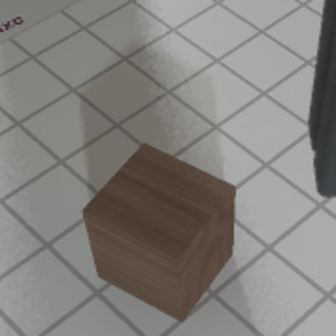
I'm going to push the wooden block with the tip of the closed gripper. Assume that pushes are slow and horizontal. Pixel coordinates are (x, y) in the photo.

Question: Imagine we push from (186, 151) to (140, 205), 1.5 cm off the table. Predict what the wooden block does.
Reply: It slides, and turns counterclockwise by about 35° (seen from above).
